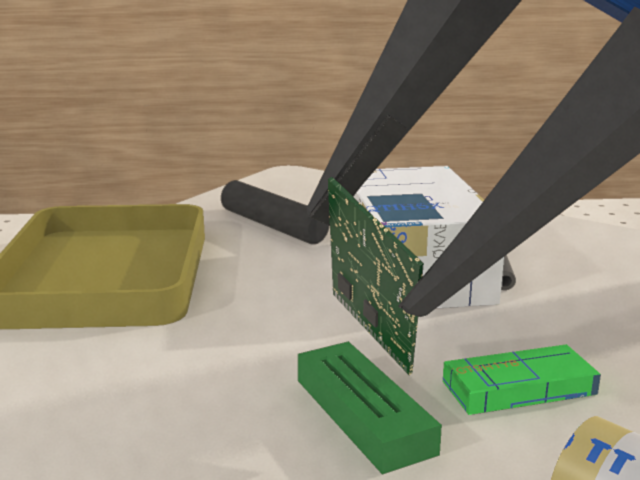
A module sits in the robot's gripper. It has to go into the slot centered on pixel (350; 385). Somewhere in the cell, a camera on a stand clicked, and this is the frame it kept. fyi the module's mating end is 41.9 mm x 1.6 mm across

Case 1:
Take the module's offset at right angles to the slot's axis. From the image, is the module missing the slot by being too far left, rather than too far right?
No

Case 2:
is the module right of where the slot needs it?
yes

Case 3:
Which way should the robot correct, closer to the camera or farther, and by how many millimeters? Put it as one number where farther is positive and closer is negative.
-3.8 mm

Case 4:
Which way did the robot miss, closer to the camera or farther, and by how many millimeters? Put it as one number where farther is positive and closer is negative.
+3.8 mm

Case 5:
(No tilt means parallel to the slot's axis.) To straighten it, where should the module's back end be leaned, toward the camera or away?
It should be leaned away from the camera.

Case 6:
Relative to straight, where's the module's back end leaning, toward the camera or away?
It's leaning toward the camera.

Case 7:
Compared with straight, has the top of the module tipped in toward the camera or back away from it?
It has tipped 30 degrees in toward the camera.

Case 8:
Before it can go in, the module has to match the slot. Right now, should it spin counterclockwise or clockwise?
clockwise
